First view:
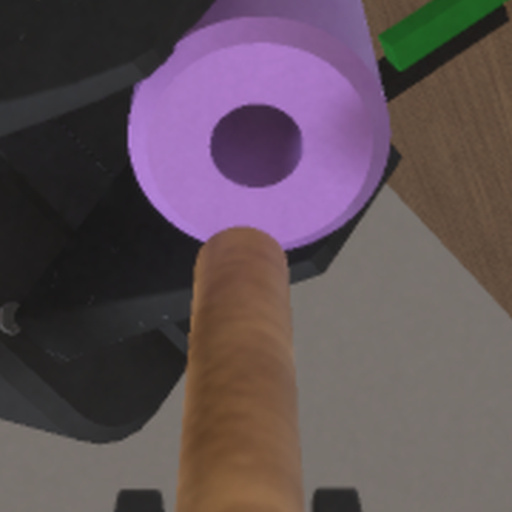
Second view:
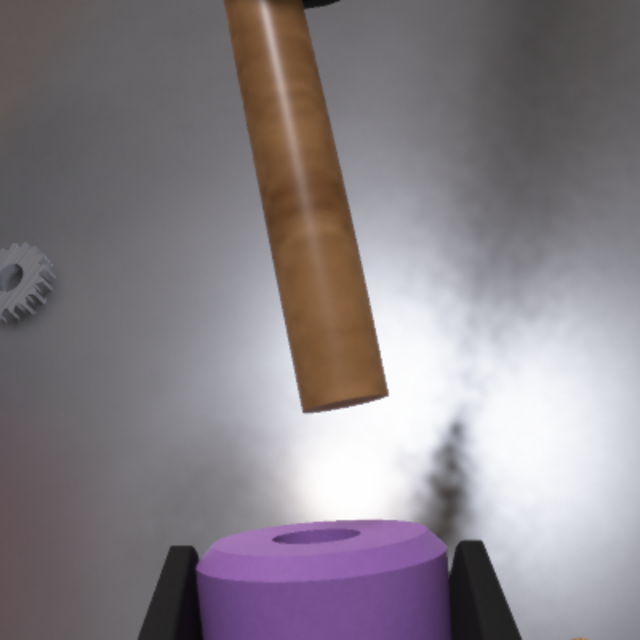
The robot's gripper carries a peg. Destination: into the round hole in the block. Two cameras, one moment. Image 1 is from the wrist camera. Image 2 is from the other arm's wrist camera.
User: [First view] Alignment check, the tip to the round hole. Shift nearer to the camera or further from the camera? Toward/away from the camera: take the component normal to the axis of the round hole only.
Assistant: nearer
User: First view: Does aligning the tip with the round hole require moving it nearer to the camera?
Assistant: yes
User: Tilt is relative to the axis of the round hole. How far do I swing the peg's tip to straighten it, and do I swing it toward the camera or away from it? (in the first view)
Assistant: 8°, toward the camera
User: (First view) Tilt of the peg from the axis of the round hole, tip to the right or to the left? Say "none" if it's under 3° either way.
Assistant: none
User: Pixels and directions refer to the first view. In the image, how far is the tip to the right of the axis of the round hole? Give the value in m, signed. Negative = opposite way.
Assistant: -0.002
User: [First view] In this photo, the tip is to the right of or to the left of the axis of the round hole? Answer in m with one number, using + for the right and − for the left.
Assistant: -0.002
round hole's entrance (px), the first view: [256, 146]
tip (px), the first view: [241, 269]
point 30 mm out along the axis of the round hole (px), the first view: [261, 294]
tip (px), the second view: [346, 404]
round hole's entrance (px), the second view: [316, 536]
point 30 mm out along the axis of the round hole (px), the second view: [296, 272]
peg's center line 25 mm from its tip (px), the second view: [301, 185]
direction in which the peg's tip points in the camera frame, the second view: [0.20, 0.98, -0.02]
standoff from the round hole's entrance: 0.015 m
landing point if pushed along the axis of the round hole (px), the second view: [356, 540]
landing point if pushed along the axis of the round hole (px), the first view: [241, 201]
